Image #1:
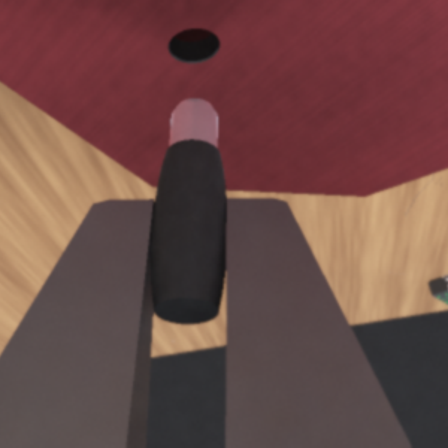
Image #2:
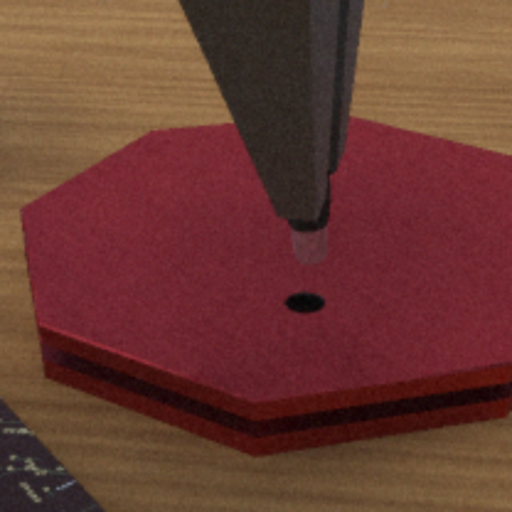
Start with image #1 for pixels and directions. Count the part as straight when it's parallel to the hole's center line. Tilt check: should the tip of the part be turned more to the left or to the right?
left
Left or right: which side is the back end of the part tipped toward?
Left
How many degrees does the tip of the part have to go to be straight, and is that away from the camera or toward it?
4°, toward the camera
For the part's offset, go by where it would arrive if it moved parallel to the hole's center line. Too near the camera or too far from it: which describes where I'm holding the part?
Too far from it.
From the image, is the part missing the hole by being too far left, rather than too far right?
Yes
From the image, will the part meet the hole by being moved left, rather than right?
No
